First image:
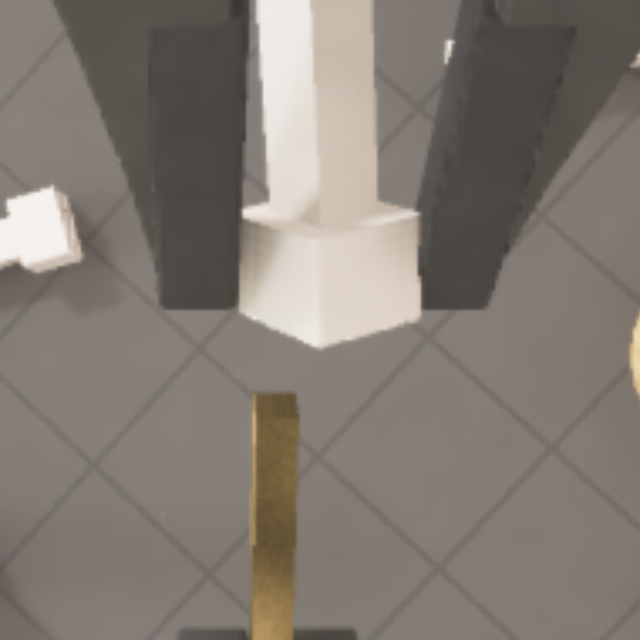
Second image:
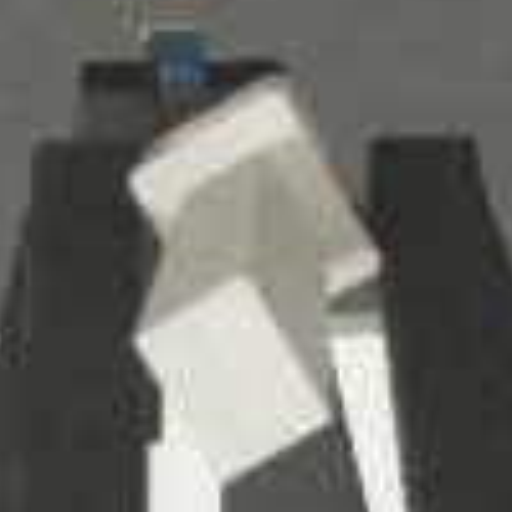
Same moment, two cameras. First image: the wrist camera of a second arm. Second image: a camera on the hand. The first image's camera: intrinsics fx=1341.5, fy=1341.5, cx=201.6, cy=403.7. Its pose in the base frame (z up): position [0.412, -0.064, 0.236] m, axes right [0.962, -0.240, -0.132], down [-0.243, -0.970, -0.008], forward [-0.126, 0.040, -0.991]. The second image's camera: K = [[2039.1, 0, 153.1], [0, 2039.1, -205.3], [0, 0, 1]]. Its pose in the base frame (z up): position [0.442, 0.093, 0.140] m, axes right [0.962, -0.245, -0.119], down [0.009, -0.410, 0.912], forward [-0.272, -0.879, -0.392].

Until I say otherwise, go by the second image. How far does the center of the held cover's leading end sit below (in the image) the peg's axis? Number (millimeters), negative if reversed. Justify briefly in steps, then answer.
Leading end at (258, 193), peg at (188, 220)
Gap along the axis ≈ 7.8 mm
Pushed straight on, it lands at (253, 174)
Its miss has a component of 46.5 px toward the top of the picture
Scale that way ≈ 12.86 px/mm
Offset = 46.5 / 12.86 = 3.6 mm
=> -3.6
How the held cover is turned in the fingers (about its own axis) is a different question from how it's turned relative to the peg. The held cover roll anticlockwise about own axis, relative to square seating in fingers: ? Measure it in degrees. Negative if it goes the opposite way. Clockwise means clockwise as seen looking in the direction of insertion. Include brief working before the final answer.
Across its leading end, its midline runs from (187, 235) to (329, 151)
Square in the fingers, that would run from (175, 193) to (341, 193)
So it's rolled about 31° anticlockwise
=> 31
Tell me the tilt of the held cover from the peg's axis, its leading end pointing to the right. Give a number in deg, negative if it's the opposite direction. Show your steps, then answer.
Leading end at (258, 193)
30 mm back along its center line: (244, 290)
If it were straight, that would be at (285, 288)
The difference has a component of 40.2 px to the left
At about 16.84 px/mm, that's 40.2 / 16.84 = 2.4 mm
Its rear end leans asin(2.4 / 30) = 5° that way, so its leading end points to the right
=> 5
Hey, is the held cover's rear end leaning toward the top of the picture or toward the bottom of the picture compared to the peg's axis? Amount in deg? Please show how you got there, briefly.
Leading end at (258, 193)
30 mm back along its center line: (244, 290)
If it were straight, that would be at (285, 288)
The difference has a component of 2.0 px toward the bottom of the picture
At about 16.87 px/mm, that's 2.0 / 16.87 = 0.1 mm
Its rear end leans asin(0.1 / 30) = 0° that way
=> 0°
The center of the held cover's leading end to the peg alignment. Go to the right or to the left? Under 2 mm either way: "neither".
Left
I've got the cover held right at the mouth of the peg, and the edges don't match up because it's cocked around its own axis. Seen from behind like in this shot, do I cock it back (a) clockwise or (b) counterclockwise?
a
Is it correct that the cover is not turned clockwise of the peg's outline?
Yes
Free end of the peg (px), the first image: (275, 404)
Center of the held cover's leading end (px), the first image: (328, 316)
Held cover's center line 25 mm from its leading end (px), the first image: (316, 51)
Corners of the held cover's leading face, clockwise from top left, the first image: (235, 313), (336, 285), (425, 319), (318, 350)
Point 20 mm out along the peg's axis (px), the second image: (194, 280)
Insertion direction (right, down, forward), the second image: [0.00, 0.01, 1.00]
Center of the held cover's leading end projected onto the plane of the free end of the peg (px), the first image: (325, 391)
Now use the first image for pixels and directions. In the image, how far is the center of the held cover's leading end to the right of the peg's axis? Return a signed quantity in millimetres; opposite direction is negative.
4.8
